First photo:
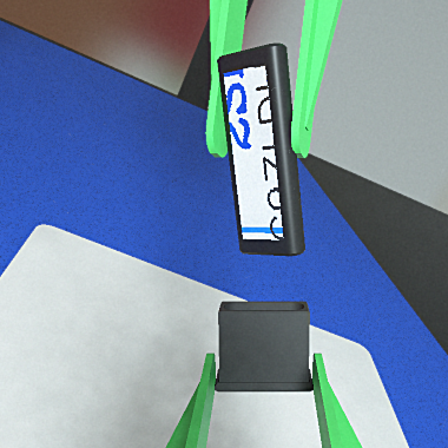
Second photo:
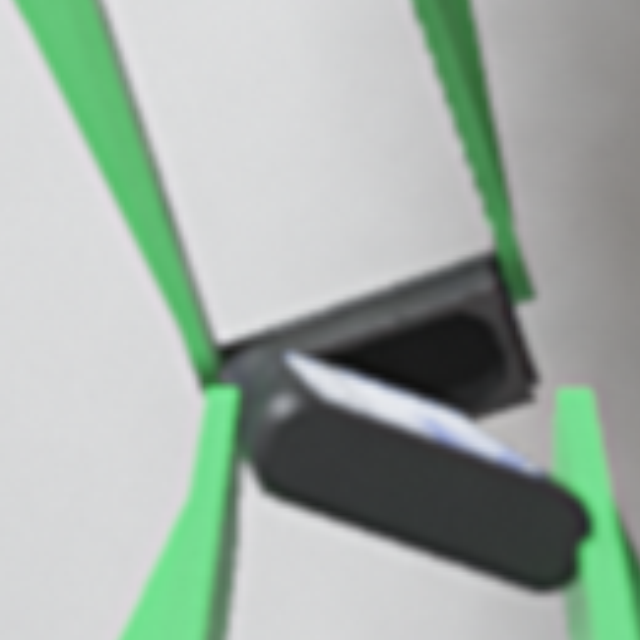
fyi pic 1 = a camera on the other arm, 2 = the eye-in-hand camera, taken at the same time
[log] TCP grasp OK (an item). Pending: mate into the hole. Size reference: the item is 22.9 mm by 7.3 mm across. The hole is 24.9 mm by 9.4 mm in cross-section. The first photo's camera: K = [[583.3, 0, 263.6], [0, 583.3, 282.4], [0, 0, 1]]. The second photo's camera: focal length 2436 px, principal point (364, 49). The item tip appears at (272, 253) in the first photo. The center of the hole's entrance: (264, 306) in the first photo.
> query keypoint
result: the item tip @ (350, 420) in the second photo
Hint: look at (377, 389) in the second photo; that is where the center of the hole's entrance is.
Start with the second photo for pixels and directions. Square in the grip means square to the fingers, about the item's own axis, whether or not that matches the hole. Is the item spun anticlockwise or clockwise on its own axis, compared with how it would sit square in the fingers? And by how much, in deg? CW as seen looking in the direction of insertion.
clockwise, 20°
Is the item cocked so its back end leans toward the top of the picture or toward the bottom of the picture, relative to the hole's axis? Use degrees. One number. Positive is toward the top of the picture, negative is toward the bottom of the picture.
+2
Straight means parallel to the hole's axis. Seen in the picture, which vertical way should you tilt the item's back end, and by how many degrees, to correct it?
Down, 2°
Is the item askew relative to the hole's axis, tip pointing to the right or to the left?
left
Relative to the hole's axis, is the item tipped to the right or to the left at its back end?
right
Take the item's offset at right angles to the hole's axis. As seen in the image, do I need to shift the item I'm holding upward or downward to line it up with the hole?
upward
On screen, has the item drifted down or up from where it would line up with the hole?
Down
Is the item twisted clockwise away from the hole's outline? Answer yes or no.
Yes
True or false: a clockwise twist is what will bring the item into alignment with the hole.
False
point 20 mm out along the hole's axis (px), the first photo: (264, 242)
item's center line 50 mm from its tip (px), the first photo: (253, 80)
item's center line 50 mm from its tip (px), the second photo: (410, 482)
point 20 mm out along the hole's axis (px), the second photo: (376, 415)
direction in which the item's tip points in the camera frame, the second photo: [-0.09, 0.07, 0.99]
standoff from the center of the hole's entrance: 16.6 mm
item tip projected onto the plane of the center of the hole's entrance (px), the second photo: (353, 399)
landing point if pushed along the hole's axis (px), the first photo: (271, 306)
